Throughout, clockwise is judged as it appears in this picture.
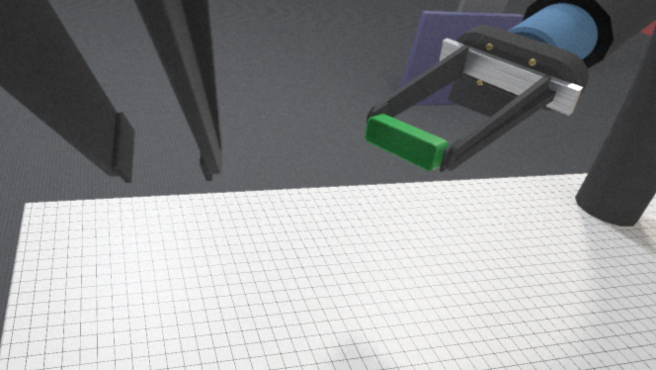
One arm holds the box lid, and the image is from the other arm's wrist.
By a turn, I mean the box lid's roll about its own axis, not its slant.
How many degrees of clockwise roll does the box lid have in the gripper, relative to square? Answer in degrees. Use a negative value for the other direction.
-5

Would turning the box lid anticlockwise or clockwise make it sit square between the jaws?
clockwise
